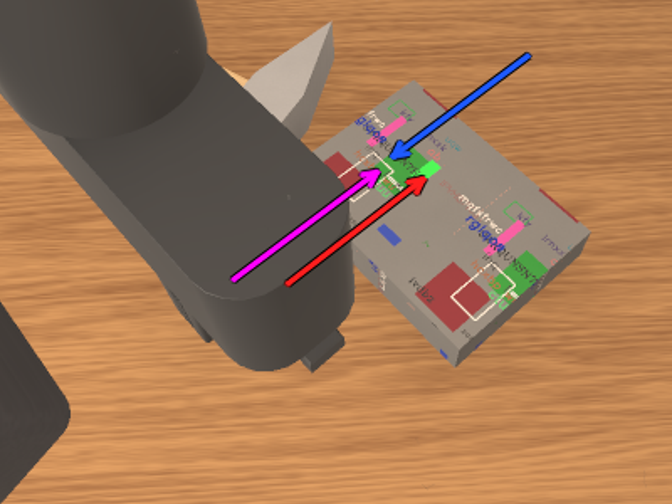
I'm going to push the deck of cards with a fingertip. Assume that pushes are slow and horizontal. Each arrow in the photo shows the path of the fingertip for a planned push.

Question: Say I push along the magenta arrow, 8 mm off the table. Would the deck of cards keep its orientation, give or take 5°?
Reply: No.
